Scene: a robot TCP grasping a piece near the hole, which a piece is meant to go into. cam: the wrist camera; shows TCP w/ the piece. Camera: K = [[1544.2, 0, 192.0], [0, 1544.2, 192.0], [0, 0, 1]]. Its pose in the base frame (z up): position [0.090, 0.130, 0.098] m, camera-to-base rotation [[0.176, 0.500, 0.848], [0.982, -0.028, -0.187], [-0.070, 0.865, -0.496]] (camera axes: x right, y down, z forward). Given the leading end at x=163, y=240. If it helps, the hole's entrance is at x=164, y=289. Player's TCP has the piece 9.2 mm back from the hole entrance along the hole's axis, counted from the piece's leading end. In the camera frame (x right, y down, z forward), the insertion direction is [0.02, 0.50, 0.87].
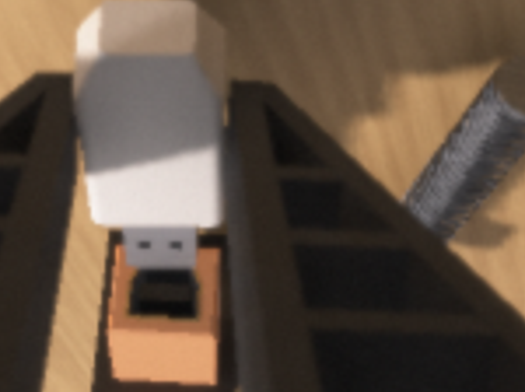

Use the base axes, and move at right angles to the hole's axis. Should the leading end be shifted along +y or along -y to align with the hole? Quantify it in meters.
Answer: 0.0000 m
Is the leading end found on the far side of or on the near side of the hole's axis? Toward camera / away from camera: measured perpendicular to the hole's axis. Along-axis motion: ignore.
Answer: Far side
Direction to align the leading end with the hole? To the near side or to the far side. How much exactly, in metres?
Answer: 0.0018 m to the near side
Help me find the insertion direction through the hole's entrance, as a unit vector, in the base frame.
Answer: [0.99, -0.16, 0.00]
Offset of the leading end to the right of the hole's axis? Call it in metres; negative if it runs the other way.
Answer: 0.0003
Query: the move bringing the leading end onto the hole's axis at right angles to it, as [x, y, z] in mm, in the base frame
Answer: [0.0, 0.0, 1.8]
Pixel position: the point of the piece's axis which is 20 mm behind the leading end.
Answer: x=156, y=150
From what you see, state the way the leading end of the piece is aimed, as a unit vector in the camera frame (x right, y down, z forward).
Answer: [0.02, 0.50, 0.87]
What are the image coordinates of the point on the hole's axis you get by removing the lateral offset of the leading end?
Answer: x=161, y=253
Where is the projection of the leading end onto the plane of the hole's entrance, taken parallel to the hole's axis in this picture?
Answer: x=165, y=276
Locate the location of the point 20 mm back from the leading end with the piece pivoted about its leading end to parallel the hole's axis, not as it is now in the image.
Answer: x=156, y=150
